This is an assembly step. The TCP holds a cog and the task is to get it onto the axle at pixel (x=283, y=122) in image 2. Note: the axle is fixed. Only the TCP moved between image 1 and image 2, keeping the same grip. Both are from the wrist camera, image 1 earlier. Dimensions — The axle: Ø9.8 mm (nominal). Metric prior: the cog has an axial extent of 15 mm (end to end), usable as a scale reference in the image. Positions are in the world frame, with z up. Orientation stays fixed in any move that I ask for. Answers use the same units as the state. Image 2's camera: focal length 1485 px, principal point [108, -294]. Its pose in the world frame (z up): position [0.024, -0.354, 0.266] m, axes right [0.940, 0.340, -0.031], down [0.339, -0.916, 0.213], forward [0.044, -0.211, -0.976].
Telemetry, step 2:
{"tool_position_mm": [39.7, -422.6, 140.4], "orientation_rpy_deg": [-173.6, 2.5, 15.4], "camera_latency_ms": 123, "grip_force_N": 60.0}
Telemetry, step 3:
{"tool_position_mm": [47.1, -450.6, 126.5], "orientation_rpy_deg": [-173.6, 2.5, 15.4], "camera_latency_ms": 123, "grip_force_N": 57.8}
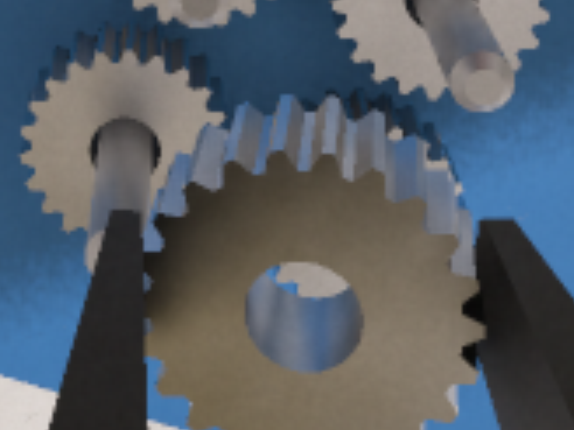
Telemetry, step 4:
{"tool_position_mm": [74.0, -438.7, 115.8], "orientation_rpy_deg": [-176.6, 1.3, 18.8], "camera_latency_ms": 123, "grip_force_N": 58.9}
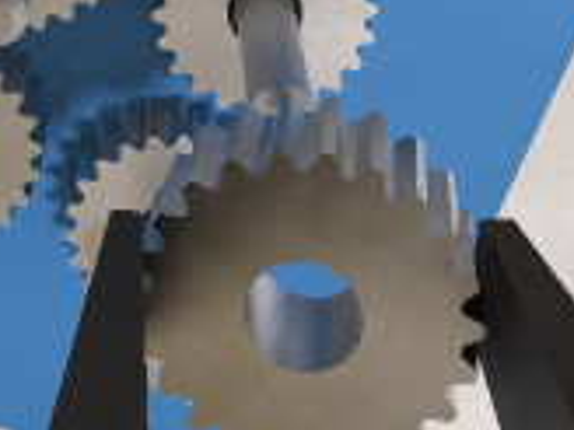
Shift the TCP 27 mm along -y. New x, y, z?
[74.0, -465.7, 115.8]
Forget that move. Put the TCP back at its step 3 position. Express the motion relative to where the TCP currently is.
[-26.9, -11.9, 10.7]
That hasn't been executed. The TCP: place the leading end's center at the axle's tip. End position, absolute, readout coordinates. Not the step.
[75.6, -442.7, 77.3]
